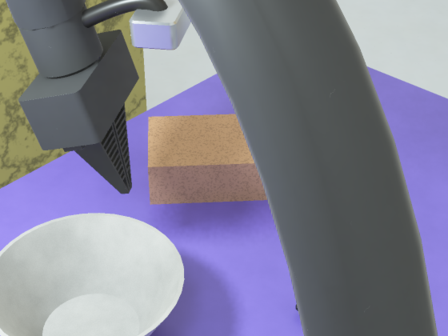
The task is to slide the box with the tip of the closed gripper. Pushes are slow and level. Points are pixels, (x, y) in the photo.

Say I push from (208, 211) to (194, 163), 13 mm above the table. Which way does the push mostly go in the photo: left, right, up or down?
up

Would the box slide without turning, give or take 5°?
No.
